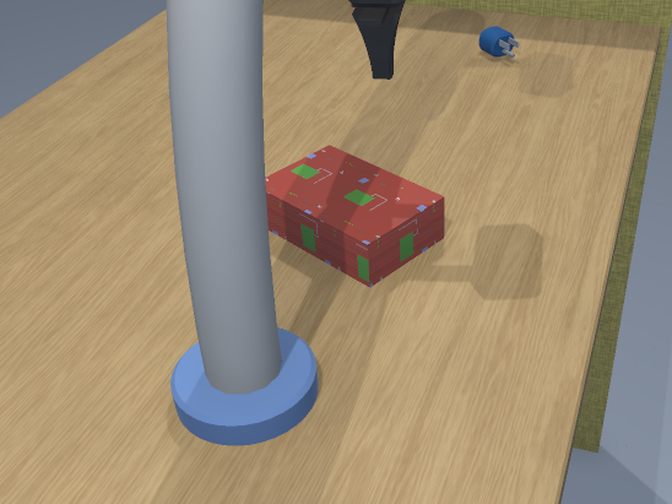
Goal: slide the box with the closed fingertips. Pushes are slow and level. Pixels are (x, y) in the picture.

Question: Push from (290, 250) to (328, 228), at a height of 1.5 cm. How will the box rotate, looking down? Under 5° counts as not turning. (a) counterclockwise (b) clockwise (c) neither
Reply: c
